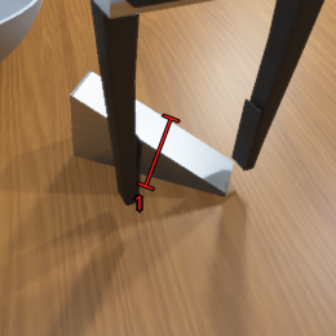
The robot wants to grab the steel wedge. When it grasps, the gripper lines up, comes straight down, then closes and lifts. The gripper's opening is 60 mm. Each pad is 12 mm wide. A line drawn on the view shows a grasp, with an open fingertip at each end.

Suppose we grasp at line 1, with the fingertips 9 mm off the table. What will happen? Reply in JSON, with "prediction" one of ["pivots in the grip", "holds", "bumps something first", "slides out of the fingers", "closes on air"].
{"prediction": "holds"}
